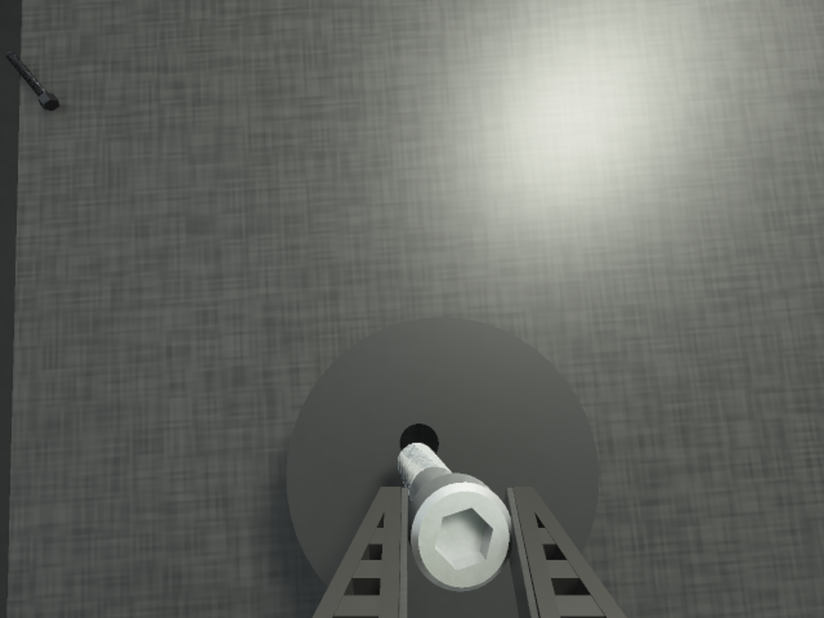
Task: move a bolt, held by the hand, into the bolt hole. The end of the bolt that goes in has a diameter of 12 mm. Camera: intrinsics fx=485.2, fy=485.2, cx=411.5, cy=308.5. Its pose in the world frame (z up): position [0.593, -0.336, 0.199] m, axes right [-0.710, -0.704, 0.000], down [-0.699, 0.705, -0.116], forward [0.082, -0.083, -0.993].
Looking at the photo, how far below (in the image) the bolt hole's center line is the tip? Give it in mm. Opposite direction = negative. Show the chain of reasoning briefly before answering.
Tip at (416, 462), bolt hole at (419, 443)
Gap along the axis ≈ 14.2 mm
Pushed straight in, it lands at (416, 454)
Its miss has a component of 10.7 px down in the image
Scale that way ≈ 3.14 px/mm
Offset = 10.7 / 3.14 = 3.4 mm
=> 3.4
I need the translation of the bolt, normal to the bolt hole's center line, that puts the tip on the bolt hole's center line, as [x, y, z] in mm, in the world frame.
[1.7, -3.1, 0.0]
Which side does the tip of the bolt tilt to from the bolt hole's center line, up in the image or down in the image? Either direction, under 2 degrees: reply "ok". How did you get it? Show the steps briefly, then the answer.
Tip at (416, 462)
50 mm back along its center line: (451, 519)
If it were straight, that would be at (418, 513)
The difference has a component of 6.0 px down in the image
At about 5.34 px/mm, that's 6.0 / 5.34 = 1.1 mm
Its tail end leans asin(1.1 / 50) = 1° that way, so its tip points up in the image
=> ok
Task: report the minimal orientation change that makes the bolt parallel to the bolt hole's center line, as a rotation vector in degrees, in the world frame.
[-4, 6, 0]
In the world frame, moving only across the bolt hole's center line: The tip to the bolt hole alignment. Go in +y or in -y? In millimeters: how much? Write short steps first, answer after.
Move right ≈ 1.0 mm, along [-0.71, -0.70, 0.00]
Move down in the image ≈ -3.4 mm, along [-0.70, 0.71, 0.00]
y: 1.0 × -0.7 + -3.4 × 0.71 = -3.1 mm
=> -y, 3.1 mm
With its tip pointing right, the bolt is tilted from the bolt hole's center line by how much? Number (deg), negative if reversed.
-7
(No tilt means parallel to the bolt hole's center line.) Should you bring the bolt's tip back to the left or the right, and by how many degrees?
The right, 7°
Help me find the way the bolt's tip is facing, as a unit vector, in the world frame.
[0.11, 0.08, -0.99]
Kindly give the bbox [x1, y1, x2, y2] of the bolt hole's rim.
[399, 423, 438, 463]
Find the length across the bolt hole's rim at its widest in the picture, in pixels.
40 px
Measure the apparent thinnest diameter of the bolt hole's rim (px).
39 px
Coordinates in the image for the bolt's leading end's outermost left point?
(397, 463)
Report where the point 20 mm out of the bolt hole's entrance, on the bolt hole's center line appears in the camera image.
(420, 454)
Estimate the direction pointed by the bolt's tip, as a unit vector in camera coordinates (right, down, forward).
[-0.13, 0.09, 0.99]
